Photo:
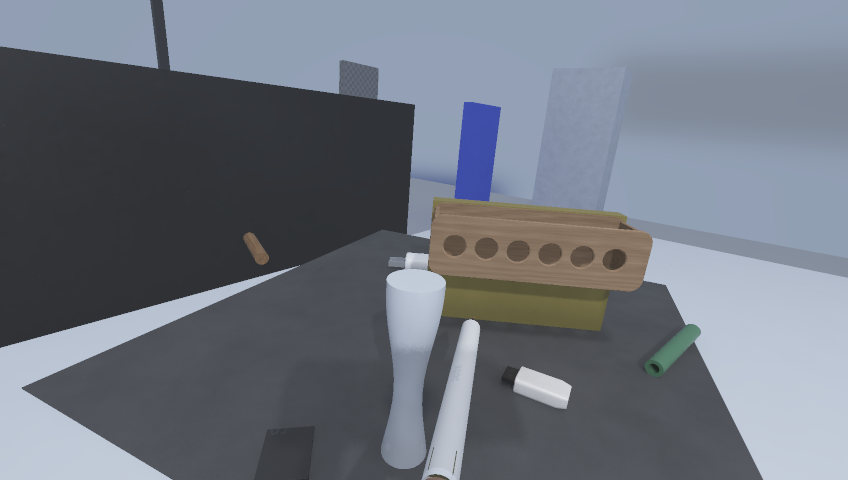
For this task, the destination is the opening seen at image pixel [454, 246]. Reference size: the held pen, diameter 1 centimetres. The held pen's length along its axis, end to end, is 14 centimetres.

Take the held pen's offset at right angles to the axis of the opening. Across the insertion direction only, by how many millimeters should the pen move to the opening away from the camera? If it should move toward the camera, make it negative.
-25.8 mm
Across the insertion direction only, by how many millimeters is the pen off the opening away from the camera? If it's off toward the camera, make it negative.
+25.8 mm
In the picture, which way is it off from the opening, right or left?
right
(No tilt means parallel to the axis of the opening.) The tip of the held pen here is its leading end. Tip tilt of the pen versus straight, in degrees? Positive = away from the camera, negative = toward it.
+8°
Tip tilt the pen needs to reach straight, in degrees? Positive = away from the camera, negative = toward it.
-8°
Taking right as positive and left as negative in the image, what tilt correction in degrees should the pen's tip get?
-7°
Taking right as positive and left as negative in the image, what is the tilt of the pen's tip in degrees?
7°
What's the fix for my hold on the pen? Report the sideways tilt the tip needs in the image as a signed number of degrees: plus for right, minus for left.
-7°
